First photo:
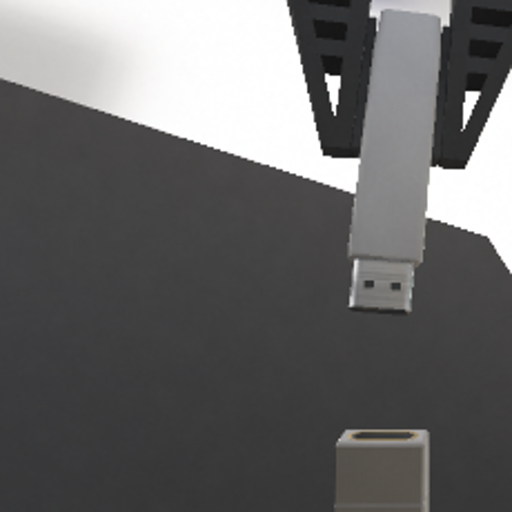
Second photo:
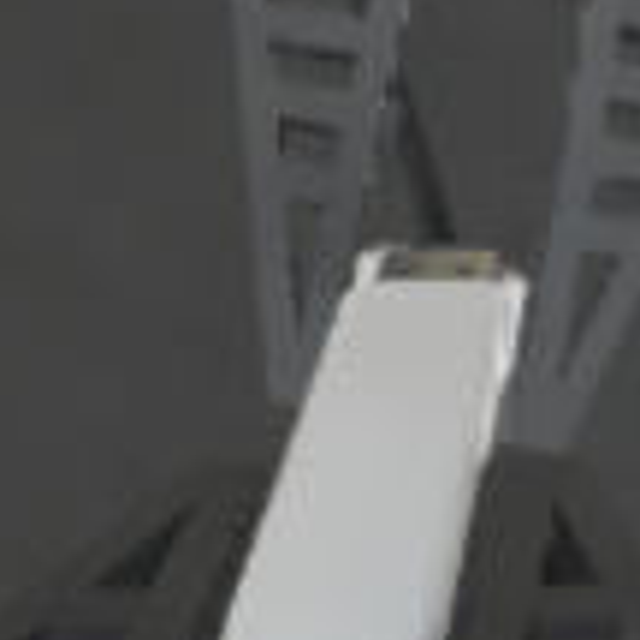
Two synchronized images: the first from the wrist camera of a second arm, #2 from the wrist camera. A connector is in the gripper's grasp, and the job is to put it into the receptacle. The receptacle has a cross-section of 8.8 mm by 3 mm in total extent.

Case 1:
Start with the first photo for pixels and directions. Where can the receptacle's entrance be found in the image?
[383, 435]
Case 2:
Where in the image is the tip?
[379, 311]
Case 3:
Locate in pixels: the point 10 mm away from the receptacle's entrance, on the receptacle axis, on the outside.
[383, 362]
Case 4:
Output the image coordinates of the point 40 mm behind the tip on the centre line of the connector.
[406, 55]
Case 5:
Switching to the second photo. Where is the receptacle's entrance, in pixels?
[434, 313]
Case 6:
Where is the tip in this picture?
[442, 268]
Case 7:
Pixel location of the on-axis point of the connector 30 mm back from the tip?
[369, 524]
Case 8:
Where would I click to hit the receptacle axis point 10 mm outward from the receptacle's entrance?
[431, 319]
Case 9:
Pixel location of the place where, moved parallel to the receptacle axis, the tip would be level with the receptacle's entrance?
[446, 262]
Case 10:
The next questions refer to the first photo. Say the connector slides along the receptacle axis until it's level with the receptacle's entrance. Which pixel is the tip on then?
[377, 443]
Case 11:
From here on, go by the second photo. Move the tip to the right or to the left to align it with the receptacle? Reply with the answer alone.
Left
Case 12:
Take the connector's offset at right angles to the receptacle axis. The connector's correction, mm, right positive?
-0.7 mm
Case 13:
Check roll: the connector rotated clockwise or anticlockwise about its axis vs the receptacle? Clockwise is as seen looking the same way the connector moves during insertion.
Anticlockwise
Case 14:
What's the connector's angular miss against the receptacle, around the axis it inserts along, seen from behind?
11 degrees counterclockwise
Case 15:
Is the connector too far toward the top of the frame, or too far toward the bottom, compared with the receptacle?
Too far toward the top
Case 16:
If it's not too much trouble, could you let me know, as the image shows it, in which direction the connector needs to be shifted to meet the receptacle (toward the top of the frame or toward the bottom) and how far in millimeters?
Toward the bottom of the frame, 3.3 mm
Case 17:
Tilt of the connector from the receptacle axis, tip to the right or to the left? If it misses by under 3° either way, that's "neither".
Right
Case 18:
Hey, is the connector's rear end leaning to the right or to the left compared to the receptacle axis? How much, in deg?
Left, 5°
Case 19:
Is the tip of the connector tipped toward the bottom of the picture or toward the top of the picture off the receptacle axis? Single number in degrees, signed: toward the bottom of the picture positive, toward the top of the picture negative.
-23
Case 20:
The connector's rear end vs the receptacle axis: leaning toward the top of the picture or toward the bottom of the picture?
Down
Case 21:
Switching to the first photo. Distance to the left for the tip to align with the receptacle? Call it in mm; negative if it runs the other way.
-0.7
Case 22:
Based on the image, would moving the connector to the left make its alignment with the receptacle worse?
Yes
